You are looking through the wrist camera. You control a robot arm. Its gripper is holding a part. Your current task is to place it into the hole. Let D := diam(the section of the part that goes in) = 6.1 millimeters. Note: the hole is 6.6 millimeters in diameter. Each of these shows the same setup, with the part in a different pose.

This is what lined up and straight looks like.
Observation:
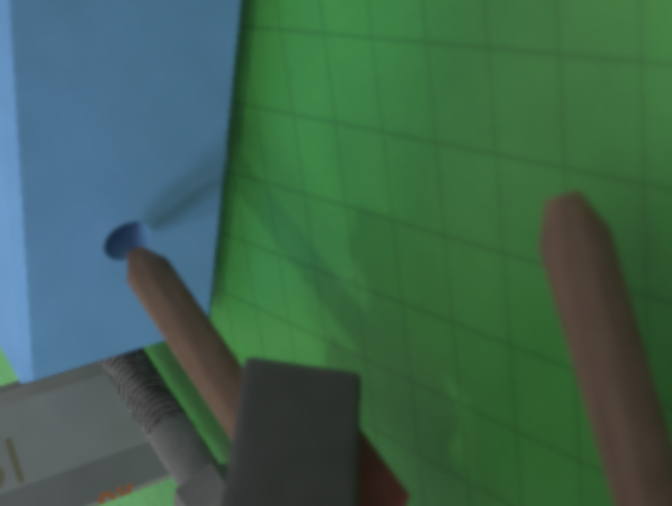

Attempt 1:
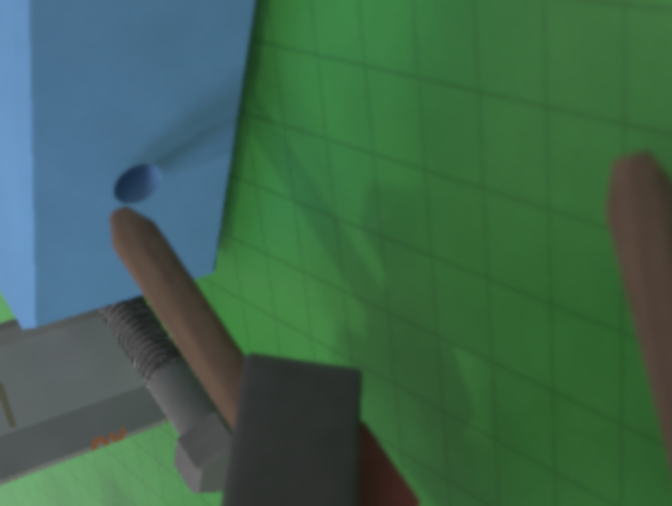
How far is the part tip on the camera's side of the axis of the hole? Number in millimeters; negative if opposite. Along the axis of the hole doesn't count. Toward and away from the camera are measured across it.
1.7
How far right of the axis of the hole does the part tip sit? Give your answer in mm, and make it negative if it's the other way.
-3.9

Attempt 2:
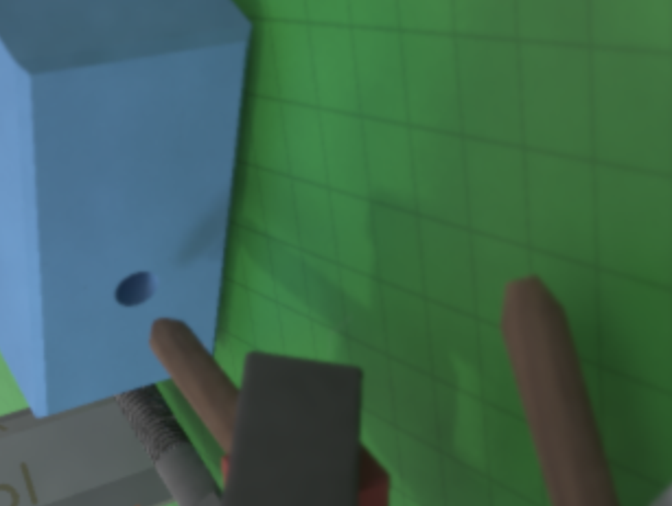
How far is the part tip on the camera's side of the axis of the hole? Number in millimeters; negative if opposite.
-1.6
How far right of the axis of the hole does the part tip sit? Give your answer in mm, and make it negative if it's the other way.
0.1

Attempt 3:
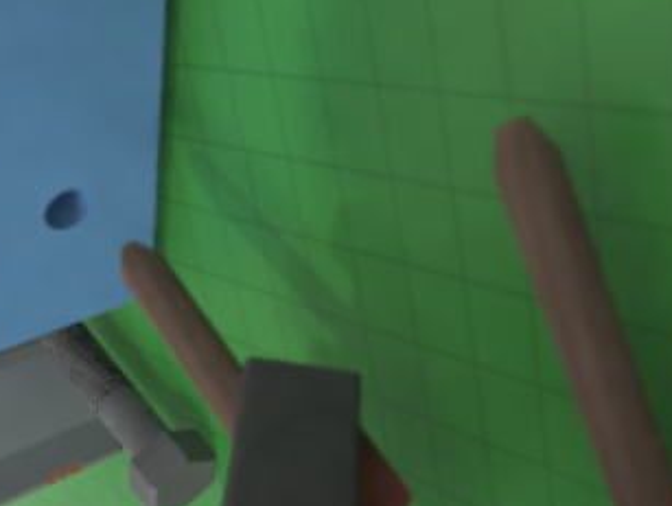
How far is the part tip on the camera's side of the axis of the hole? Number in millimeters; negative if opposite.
-1.3
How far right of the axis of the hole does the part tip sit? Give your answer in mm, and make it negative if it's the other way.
2.9

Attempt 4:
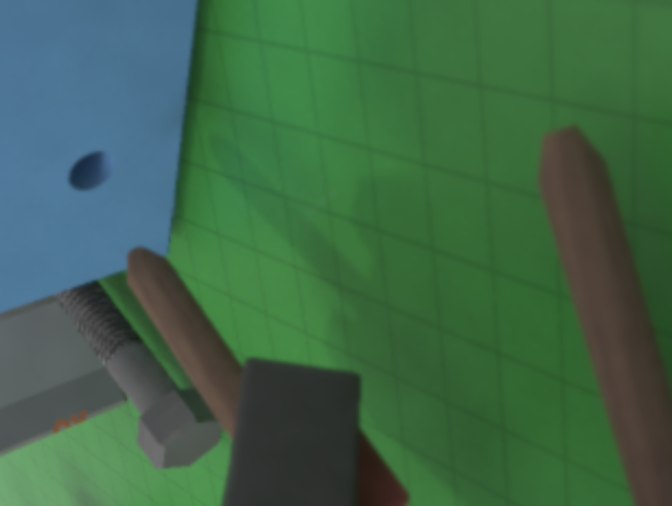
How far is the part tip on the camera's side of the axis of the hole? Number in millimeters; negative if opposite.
-4.0
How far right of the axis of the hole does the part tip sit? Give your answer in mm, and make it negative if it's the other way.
-2.0

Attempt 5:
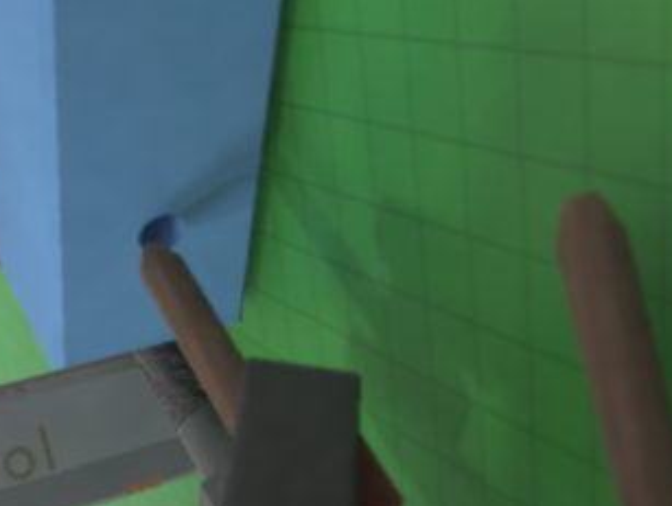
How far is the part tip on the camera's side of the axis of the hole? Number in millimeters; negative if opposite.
0.9
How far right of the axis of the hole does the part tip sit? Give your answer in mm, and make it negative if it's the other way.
-2.4

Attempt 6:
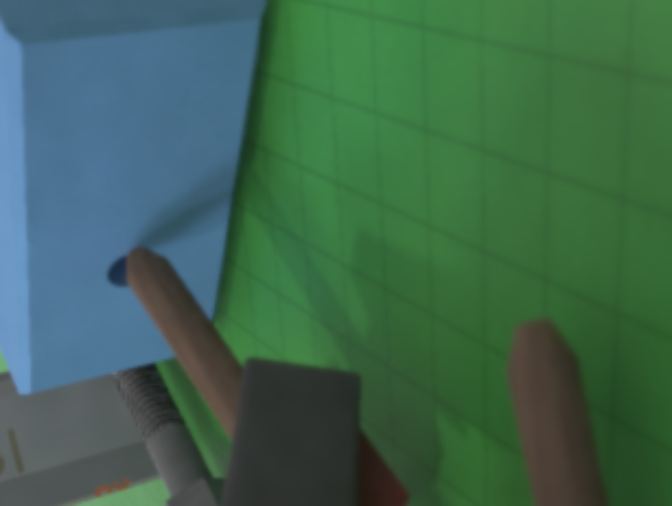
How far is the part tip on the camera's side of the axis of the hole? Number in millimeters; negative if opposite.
3.6
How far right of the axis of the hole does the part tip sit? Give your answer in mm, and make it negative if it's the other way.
1.6

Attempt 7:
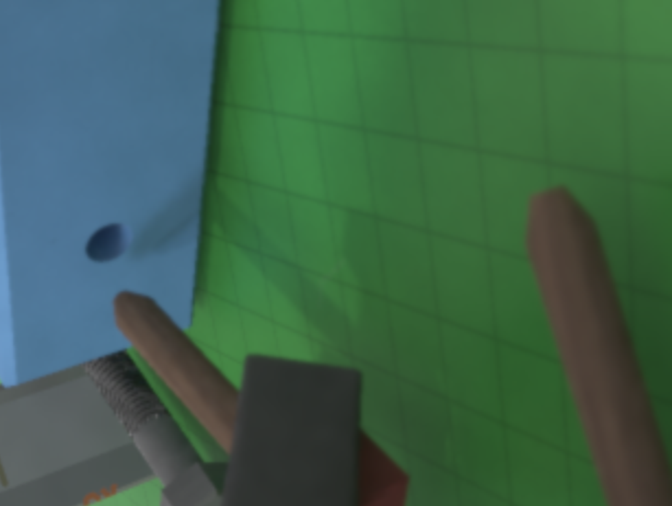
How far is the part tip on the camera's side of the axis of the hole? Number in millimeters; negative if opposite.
-5.7
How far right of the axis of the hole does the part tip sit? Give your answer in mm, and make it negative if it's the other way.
-2.9
